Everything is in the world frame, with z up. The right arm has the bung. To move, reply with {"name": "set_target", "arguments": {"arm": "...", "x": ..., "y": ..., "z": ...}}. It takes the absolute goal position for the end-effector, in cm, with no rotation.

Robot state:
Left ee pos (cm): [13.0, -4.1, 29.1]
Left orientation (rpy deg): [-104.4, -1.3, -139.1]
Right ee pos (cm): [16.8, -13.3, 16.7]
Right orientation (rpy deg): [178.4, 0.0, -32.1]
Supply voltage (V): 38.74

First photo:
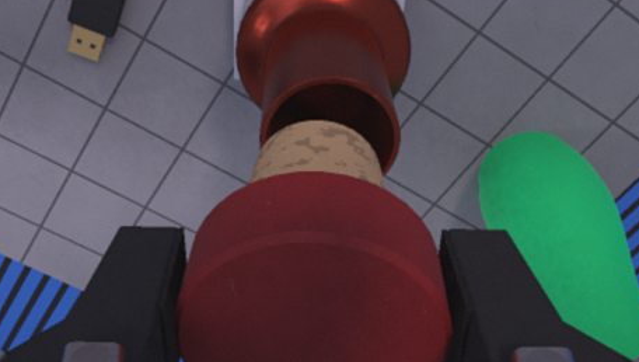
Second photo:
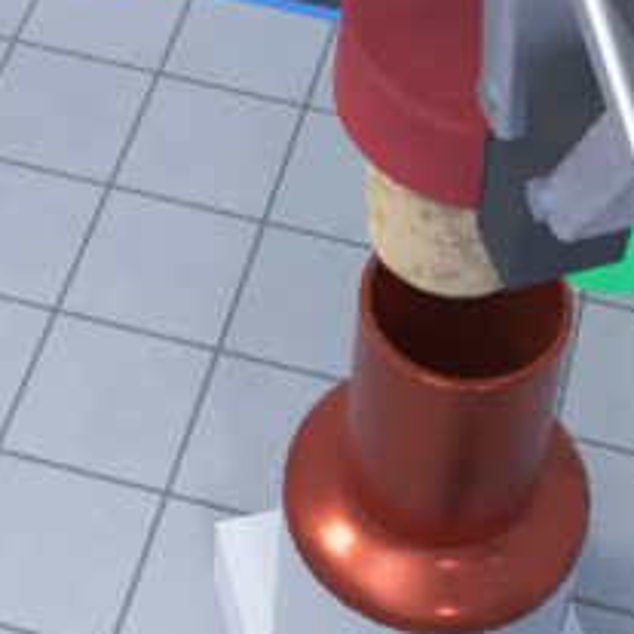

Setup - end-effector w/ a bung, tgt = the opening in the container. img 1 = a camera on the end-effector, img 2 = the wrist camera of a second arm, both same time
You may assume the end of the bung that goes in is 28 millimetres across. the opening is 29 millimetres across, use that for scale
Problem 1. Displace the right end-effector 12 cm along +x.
{"name": "set_target", "arguments": {"arm": "right", "x": 28.8, "y": -13.3, "z": 16.7}}
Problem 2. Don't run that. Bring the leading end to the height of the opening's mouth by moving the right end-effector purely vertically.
{"name": "set_target", "arguments": {"arm": "right", "x": 16.8, "y": -13.3, "z": 14.4}}
